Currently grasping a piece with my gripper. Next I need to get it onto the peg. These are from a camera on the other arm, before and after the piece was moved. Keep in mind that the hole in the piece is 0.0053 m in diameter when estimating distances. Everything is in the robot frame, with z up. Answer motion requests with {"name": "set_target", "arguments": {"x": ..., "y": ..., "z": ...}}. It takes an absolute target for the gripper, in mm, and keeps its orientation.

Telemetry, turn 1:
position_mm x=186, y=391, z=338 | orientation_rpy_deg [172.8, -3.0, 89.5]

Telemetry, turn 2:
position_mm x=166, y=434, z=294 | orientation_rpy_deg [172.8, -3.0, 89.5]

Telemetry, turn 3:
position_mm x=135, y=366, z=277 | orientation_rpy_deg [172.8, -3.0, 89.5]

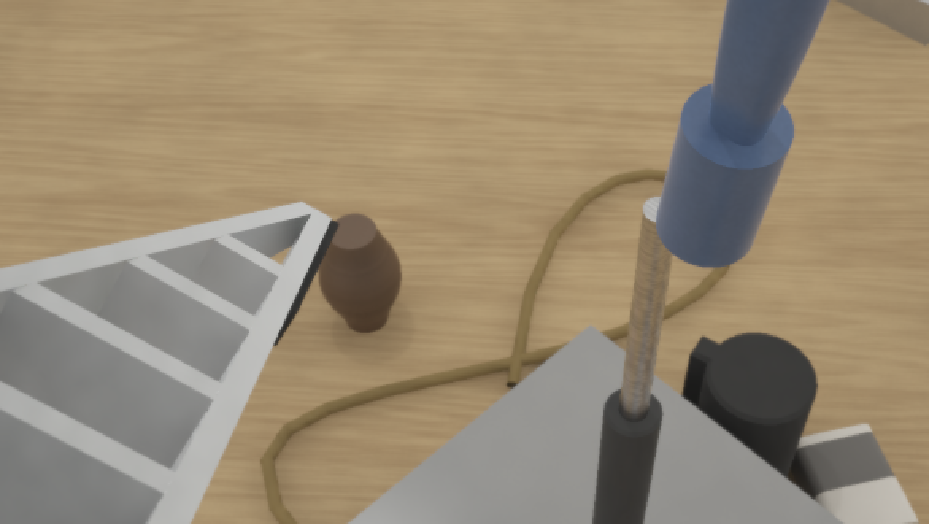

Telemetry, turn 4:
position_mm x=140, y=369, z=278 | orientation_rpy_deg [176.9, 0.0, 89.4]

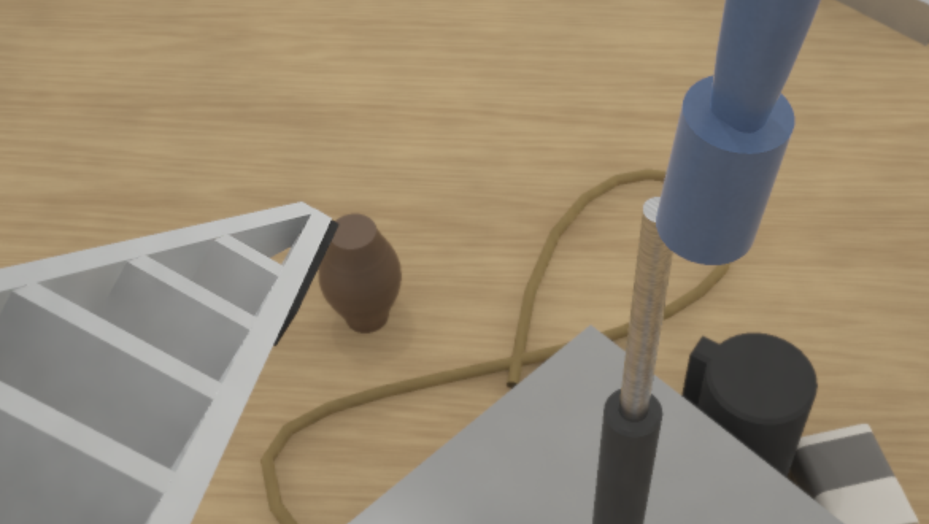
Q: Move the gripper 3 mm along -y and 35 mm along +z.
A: {"name": "set_target", "arguments": {"x": 140, "y": 366, "z": 313}}
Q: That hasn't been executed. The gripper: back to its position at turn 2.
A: {"name": "set_target", "arguments": {"x": 166, "y": 434, "z": 294}}
